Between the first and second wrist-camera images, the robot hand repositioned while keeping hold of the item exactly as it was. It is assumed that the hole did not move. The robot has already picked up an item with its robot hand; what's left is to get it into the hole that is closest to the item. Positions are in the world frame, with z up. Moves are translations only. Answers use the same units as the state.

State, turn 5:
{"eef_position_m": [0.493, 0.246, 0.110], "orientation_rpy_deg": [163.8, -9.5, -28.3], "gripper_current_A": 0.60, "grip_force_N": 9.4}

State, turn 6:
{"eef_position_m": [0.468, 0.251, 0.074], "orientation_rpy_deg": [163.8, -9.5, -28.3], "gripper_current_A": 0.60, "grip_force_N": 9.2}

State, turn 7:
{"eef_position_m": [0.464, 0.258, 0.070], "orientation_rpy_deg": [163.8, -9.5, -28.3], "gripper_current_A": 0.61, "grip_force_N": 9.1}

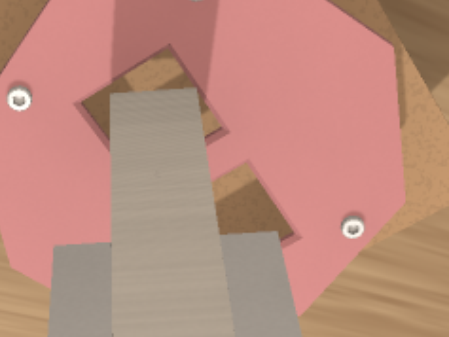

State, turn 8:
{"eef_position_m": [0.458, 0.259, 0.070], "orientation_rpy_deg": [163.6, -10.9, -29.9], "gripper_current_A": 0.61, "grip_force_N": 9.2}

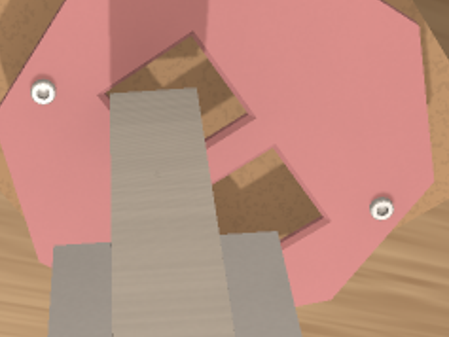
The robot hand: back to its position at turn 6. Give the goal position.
[0.468, 0.251, 0.074]

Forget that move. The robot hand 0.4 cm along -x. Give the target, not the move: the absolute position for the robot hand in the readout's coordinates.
[0.454, 0.259, 0.070]
